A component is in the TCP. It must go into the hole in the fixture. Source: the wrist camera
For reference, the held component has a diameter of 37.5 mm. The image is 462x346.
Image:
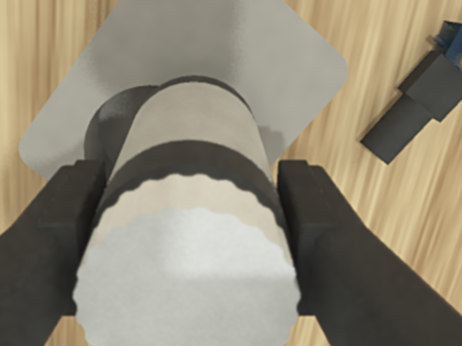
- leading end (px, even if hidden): [194, 134]
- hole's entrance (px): [153, 154]
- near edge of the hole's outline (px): [158, 85]
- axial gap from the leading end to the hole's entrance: 1 mm
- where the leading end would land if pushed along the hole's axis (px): [194, 133]
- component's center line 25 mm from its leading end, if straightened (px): [196, 161]
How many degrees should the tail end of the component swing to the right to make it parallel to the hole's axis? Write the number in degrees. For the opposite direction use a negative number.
1
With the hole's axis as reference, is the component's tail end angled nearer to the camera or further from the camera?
further
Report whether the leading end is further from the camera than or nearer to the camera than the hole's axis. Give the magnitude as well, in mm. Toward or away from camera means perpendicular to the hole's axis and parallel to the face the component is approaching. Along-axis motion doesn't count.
8 mm nearer
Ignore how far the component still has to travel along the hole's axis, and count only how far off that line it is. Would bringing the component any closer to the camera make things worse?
Yes
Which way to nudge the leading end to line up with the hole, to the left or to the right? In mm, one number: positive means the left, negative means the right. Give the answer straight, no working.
12
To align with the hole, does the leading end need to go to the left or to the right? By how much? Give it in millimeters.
12 mm left
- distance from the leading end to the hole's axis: 15 mm
